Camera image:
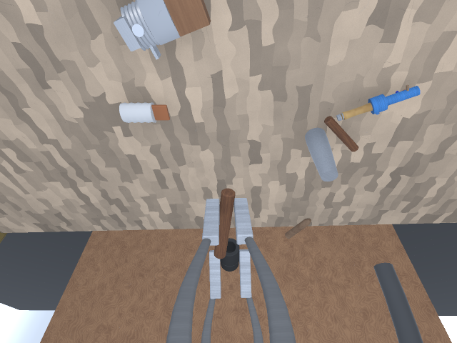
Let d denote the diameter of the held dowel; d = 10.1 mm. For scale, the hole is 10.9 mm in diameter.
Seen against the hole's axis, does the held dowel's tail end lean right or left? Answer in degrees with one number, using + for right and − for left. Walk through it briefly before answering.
Tip at [219, 254]
50 mm back along its center line: [226, 208]
If it were straight, that would be at [217, 217]
The difference has a component of 9.5 px right
At about 1.39 px/mm, that's 9.5 / 1.39 = 6.8 mm
Its tail end leans asin(6.8 / 50) = 8° that way, so its tip points left
Answer: 8
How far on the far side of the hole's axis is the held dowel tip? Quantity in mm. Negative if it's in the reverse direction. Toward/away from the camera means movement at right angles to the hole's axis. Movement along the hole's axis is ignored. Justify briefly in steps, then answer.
Tip at [219, 254], hole at [229, 246]
Gap along the axis ≈ 1.0 mm
Pushed straight in, it lands at [219, 255]
Its miss has a component of 8.2 px closer to the camera
Scale that way ≈ 1.06 px/mm
Offset = 8.2 / 1.06 = 7.7 mm
Answer: -7.7
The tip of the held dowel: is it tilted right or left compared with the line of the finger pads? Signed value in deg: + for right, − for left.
-8
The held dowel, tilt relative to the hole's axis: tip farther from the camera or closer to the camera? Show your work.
Tip at [219, 254]
50 mm back along its center line: [226, 208]
If it were straight, that would be at [217, 217]
The difference has a component of 9.6 px farther from the camera
At about 1.1 px/mm, that's 9.6 / 1.1 = 8.7 mm
Its tail end leans asin(8.7 / 50) = 10° that way, so its tip points closer to the camera
Answer: Closer
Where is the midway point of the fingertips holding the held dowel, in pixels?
[226, 202]
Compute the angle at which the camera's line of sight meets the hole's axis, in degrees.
31 deg
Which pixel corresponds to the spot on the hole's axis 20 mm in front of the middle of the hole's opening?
[229, 233]
